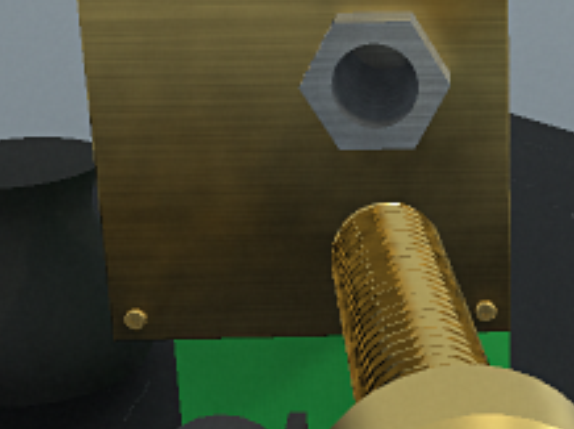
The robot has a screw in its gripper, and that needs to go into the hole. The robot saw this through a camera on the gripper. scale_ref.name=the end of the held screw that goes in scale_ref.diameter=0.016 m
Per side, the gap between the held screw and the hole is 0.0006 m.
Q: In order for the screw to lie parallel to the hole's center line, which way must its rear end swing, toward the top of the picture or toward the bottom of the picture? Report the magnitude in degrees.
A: 0 degrees
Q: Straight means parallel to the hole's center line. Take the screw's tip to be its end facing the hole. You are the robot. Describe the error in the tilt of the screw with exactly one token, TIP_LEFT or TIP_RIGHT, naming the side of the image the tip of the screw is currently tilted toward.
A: TIP_LEFT
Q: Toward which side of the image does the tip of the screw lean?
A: Left
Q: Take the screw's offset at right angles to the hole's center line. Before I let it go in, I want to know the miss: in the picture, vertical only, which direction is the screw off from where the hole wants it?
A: Down
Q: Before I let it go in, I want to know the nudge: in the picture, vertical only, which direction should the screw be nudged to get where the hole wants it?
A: Up
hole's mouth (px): (374, 86)
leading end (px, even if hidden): (386, 252)
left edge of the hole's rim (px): (331, 87)
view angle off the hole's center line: 14 degrees
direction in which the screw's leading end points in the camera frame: [-0.19, -0.32, 0.93]
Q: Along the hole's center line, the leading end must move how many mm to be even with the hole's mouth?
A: Hard to tell from nearly end-on: probably 71 to 101 mm. A look from the side would help.
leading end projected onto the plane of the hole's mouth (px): (403, 98)
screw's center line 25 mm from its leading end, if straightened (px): (378, 322)
